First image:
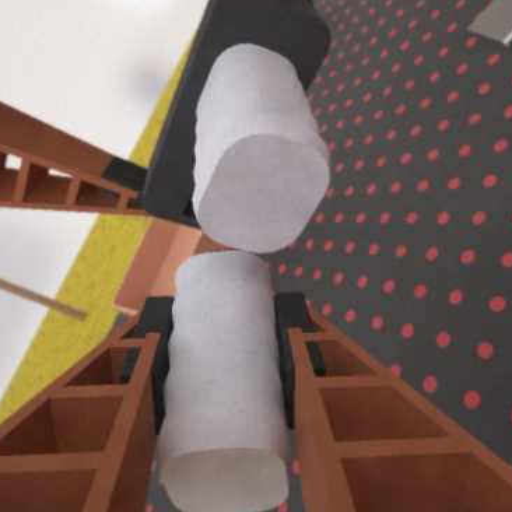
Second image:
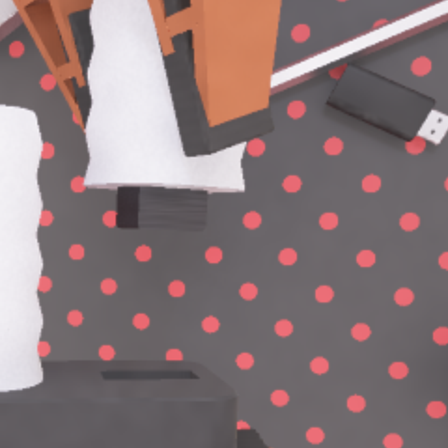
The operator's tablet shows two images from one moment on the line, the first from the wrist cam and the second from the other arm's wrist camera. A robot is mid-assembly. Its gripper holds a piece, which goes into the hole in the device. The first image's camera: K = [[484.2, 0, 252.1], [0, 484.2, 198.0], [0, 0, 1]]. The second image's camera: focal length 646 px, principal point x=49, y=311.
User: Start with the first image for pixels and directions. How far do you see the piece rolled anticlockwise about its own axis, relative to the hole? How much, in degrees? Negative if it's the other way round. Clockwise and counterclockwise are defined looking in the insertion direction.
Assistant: +29
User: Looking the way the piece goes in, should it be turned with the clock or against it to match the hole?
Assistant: With it
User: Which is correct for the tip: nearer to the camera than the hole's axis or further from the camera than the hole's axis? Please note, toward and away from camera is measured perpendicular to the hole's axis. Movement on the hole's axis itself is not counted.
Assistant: Further
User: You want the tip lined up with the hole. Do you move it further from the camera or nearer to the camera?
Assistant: Nearer
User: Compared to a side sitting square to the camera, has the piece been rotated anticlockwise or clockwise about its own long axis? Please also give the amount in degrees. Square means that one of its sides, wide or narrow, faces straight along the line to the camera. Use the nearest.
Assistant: Anticlockwise, 7°
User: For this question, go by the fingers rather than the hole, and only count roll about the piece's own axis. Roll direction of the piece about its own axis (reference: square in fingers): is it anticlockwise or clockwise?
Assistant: Anticlockwise
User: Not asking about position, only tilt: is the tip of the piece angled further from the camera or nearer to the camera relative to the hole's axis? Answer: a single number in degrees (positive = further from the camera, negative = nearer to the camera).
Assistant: -1
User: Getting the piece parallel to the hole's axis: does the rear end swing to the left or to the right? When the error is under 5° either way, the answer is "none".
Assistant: none
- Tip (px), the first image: x=225, y=271
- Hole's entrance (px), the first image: x=202, y=197
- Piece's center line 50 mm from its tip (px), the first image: x=226, y=453
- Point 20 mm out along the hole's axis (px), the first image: x=202, y=237
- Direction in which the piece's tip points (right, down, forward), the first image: [-0.05, -0.60, 0.80]
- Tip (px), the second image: x=161, y=229
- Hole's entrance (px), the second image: x=148, y=374
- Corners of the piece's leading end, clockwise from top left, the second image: x=117, y=228, x=180, y=230, x=203, y=230, x=138, y=228
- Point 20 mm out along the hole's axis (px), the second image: x=150, y=270
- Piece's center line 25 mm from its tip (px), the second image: x=168, y=99
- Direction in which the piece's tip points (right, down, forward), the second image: [-0.03, 0.99, 0.14]
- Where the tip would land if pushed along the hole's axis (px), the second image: x=158, y=365
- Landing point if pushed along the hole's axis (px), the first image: x=223, y=212
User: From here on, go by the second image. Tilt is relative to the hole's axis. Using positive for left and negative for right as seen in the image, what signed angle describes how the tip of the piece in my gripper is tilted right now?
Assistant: 2°
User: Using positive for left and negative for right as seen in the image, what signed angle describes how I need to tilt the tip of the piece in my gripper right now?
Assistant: -2°
